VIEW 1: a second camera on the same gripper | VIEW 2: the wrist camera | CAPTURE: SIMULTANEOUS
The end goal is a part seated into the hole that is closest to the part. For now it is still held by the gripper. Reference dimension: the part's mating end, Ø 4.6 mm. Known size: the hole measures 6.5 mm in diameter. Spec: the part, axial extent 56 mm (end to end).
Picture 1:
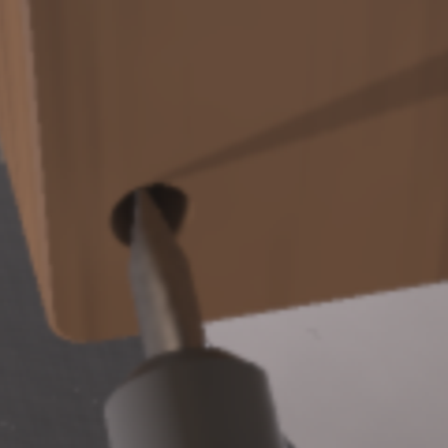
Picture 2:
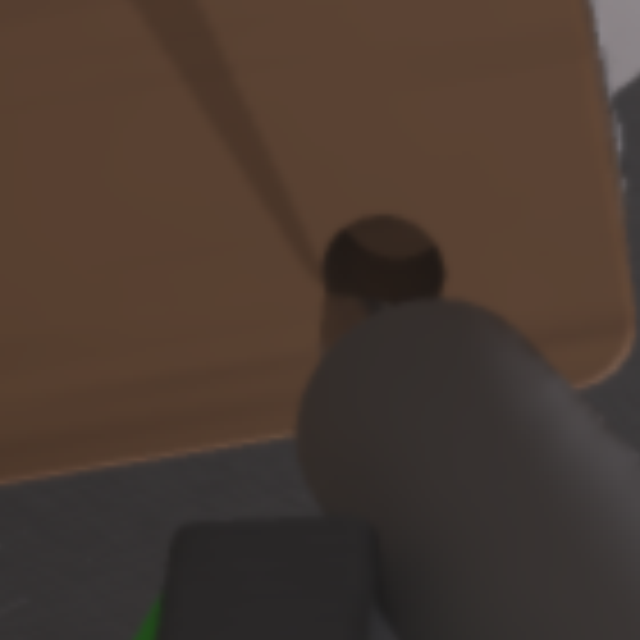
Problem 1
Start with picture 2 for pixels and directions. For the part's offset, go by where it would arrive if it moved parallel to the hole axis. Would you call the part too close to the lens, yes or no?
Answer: No
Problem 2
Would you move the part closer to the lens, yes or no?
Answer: Yes
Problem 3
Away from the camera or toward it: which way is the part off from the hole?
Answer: away
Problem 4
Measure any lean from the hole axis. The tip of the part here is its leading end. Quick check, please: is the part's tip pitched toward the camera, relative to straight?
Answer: No
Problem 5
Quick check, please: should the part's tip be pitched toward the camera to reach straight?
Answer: Yes
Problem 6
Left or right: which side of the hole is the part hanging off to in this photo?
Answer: left
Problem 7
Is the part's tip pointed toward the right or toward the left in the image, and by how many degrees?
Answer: Toward the left, 18°
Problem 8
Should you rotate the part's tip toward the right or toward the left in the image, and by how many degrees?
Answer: Toward the right, 18°
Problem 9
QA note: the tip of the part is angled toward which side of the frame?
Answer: Left
